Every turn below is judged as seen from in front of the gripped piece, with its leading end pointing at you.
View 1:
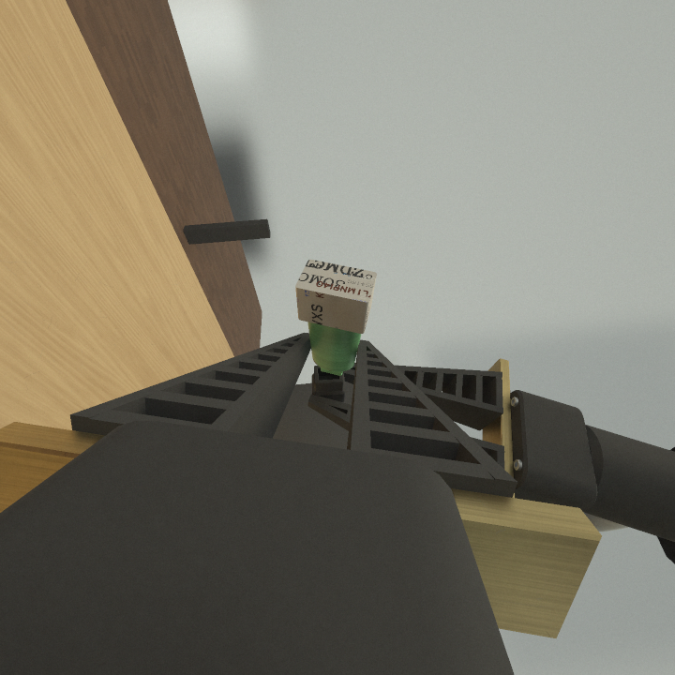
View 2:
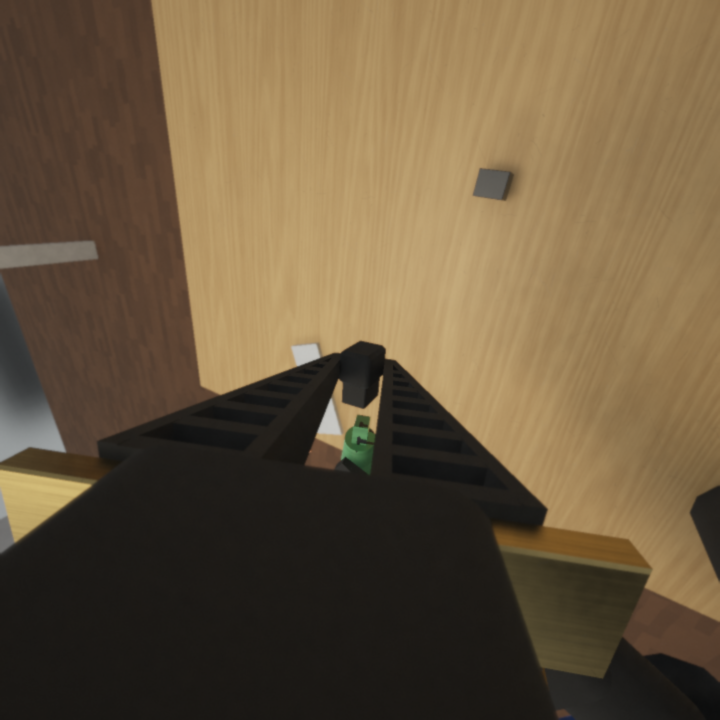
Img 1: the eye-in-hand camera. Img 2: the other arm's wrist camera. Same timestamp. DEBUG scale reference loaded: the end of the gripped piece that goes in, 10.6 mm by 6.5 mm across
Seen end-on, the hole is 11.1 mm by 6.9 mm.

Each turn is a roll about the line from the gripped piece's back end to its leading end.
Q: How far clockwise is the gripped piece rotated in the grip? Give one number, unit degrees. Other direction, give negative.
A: -7

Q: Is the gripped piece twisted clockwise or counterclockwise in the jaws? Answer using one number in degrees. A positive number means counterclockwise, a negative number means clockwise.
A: 7

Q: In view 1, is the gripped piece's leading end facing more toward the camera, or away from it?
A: Away
